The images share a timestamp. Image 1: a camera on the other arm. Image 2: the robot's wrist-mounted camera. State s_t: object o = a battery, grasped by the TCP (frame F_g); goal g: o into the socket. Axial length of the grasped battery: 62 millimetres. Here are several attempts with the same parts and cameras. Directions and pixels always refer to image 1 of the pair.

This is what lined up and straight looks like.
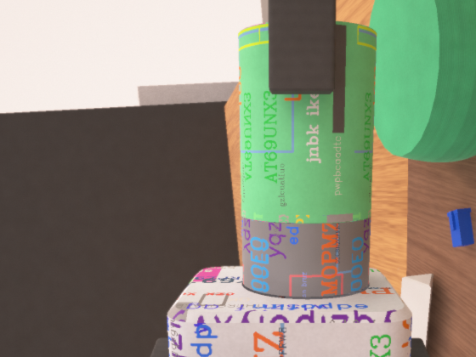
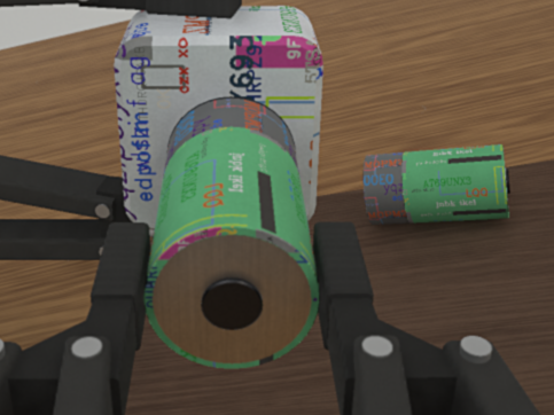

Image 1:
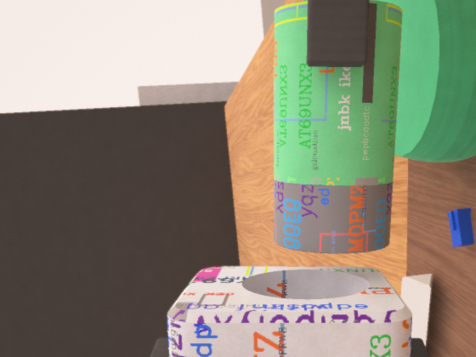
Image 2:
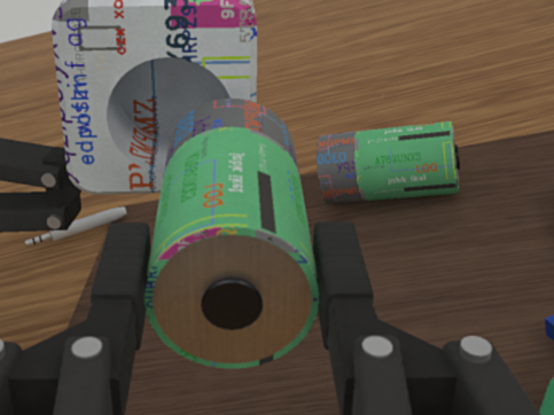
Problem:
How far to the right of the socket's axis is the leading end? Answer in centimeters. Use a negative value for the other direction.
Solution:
0.7
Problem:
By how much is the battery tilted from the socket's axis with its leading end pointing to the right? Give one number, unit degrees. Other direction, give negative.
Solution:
-0.7
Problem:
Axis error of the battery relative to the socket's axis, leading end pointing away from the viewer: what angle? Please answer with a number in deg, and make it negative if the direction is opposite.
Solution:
1.9
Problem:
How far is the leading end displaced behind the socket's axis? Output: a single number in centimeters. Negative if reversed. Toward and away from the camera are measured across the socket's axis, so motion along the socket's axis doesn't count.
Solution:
1.6
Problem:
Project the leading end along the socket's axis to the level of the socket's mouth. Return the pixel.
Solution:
(330, 270)
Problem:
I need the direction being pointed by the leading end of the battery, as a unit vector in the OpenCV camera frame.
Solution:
[-0.01, 0.97, 0.26]
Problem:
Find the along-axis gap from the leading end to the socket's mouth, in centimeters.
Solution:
0.8 cm

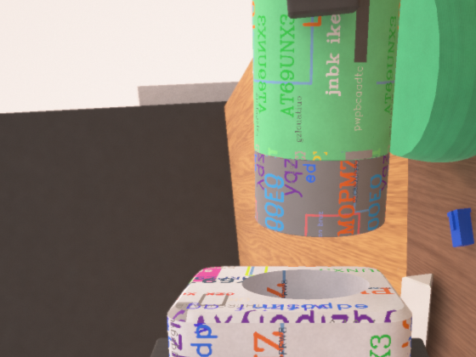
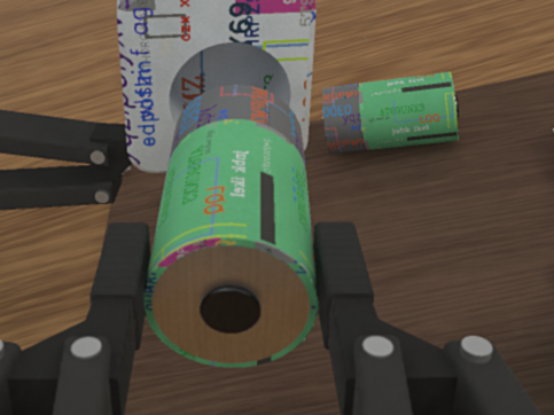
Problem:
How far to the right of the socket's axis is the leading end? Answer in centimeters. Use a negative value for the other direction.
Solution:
0.4
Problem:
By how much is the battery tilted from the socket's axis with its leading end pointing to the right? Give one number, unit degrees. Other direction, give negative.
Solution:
-0.7
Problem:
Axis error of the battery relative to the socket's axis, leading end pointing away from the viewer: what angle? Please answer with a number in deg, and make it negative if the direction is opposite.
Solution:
8.8
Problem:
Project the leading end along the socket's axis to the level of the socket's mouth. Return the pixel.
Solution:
(319, 282)
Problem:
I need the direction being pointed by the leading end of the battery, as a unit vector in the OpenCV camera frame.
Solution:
[-0.01, 0.93, 0.37]
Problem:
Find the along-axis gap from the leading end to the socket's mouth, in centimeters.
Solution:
1.7 cm
